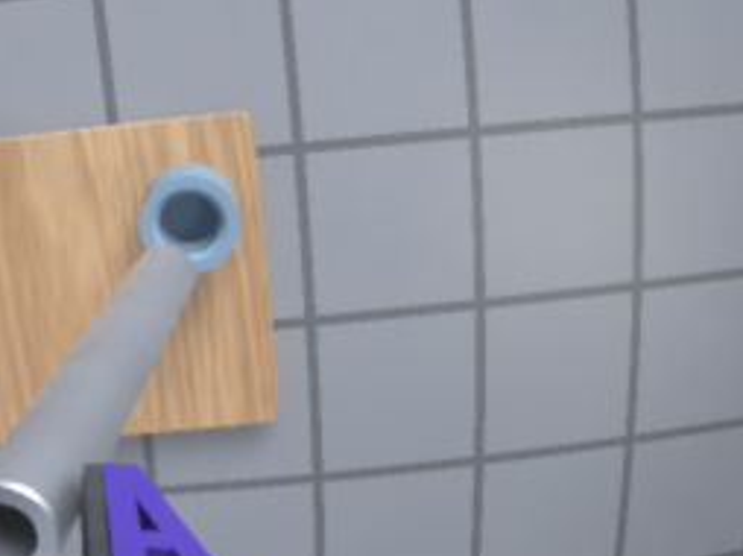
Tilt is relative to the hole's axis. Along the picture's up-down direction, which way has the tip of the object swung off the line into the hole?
Downward
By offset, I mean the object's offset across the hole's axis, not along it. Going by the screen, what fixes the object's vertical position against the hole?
Bring it higher
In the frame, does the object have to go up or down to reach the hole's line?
It has to go up in the frame.
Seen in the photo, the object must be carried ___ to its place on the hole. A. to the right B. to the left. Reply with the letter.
A
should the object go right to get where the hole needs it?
yes
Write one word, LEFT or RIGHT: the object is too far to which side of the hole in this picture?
LEFT
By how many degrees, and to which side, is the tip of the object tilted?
7° to the right
